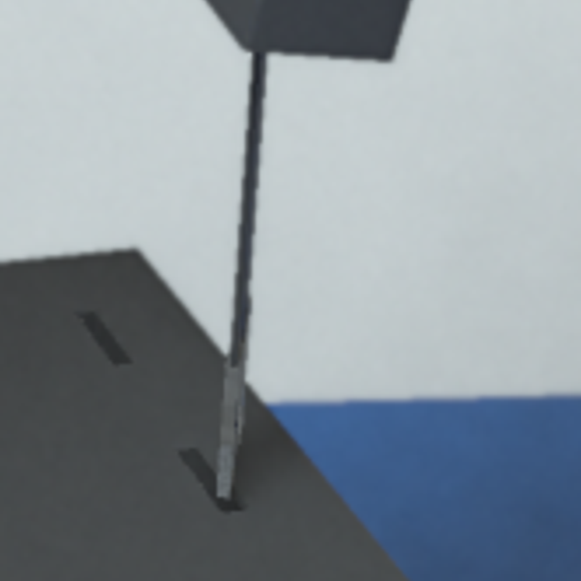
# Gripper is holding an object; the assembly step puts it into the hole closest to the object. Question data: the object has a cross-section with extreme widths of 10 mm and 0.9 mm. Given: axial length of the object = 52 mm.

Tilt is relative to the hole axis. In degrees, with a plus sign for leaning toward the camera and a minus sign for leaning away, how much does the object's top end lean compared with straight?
+6°
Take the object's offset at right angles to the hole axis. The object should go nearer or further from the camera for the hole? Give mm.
Further, 1.6 mm.
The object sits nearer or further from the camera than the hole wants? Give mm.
Nearer, 1.6 mm.
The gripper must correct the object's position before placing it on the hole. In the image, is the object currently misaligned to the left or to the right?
To the right
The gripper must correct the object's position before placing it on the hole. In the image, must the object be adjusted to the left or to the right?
To the left
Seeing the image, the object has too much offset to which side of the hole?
The right
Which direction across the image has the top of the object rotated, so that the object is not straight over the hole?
Right
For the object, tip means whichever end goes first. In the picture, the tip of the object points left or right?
left
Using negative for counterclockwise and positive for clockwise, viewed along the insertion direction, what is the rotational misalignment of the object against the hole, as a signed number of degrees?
+23°
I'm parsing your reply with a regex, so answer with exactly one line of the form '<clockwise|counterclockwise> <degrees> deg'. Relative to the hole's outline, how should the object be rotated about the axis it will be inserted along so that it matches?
counterclockwise 23 deg
